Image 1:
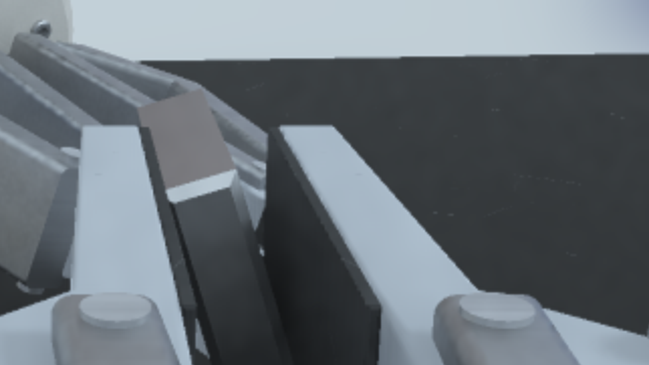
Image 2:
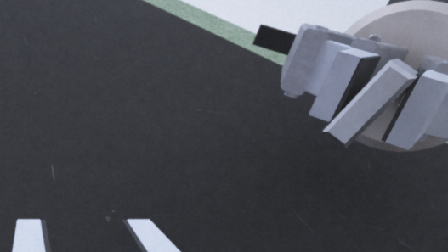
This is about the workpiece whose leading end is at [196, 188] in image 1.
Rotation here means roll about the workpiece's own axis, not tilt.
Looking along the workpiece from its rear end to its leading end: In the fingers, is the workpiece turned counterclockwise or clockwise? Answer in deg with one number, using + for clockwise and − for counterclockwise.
-17
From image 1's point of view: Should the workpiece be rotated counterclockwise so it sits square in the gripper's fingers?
no
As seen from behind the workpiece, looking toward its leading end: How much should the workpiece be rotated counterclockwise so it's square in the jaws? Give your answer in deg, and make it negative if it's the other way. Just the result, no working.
-17
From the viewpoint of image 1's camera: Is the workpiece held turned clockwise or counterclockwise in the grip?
counterclockwise
